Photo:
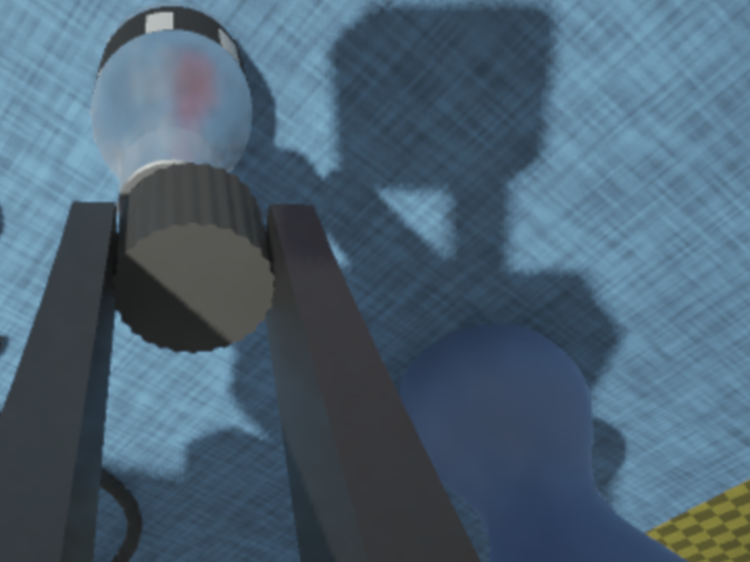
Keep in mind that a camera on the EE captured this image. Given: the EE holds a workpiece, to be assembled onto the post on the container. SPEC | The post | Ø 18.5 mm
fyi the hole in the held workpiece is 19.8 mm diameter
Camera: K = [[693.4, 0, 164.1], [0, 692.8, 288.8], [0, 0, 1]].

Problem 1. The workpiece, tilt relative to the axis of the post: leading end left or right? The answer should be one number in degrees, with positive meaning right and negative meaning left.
0

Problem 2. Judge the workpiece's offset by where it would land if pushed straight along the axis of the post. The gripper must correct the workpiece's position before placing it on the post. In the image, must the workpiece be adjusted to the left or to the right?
To the left

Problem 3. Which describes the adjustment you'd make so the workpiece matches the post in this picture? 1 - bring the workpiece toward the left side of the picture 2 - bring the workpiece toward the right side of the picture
1

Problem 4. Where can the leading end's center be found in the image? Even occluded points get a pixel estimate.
(190, 227)

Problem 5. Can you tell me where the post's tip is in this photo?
(171, 210)

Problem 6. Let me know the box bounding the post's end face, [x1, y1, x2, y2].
[117, 160, 226, 255]

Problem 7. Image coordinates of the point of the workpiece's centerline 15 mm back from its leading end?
(192, 281)

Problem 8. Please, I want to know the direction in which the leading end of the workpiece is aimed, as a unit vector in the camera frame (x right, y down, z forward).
[0.01, -0.60, 0.80]

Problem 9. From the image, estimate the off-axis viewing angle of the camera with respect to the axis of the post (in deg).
31°

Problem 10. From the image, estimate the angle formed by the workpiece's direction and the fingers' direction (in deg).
0°

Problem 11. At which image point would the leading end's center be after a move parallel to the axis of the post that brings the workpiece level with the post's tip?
(189, 210)

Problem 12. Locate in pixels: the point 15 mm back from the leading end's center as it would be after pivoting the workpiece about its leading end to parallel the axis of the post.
(192, 281)
